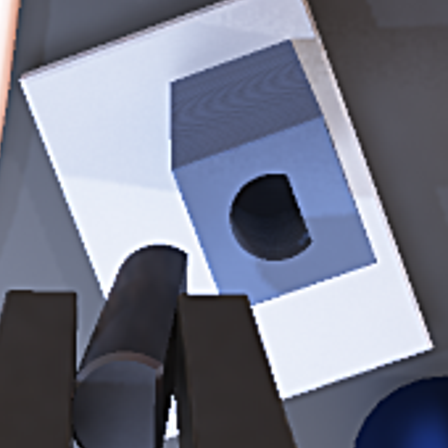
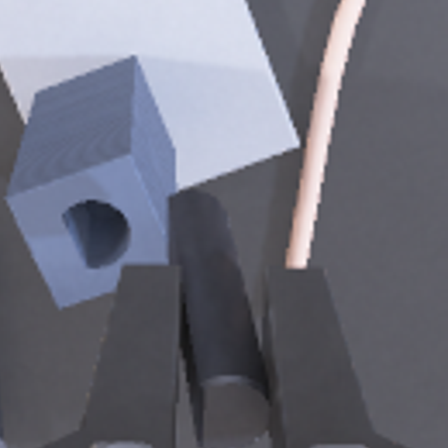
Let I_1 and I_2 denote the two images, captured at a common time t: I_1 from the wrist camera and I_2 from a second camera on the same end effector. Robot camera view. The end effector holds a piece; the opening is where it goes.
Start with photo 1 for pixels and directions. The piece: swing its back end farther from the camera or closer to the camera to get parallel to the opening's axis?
farther
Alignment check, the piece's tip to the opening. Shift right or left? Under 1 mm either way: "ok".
right
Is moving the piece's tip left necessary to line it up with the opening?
no
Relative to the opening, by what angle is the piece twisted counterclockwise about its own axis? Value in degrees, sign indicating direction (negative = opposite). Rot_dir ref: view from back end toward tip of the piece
-22
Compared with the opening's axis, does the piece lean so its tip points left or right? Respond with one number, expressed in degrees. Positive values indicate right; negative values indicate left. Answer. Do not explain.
3
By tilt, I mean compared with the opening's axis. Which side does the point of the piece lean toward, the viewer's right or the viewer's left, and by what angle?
The viewer's right, 3°
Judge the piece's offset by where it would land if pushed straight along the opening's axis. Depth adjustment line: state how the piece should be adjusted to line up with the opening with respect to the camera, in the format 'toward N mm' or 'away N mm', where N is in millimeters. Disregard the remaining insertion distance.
toward 5 mm
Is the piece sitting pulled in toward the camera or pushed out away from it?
Pushed out away from the camera, 5 mm.
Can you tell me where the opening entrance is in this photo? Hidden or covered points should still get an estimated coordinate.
(274, 217)
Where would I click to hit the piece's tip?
(160, 288)
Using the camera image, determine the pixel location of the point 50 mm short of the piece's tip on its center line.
(128, 404)
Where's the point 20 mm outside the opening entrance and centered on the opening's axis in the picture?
(285, 262)
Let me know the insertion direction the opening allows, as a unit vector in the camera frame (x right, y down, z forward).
[0.03, -0.15, 0.99]
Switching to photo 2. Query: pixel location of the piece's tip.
(189, 222)
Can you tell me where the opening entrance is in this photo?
(93, 234)
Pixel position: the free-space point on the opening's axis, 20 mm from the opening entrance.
(87, 285)
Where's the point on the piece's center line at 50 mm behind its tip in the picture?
(223, 403)
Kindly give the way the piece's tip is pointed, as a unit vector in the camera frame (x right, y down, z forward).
[-0.11, -0.34, 0.93]
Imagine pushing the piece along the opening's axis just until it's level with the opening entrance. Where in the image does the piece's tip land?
(187, 196)
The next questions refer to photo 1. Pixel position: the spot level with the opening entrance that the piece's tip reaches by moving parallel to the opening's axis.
(160, 262)
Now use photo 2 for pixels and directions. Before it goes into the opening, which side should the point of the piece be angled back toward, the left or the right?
It should be angled back toward the right.
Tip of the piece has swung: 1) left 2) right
1
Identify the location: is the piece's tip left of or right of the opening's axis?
right
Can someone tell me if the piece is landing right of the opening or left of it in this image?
It's landing right of it.
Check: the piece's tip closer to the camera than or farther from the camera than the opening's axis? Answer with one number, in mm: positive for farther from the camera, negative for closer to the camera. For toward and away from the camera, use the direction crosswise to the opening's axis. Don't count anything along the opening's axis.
-8
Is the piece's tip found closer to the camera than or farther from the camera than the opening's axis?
closer
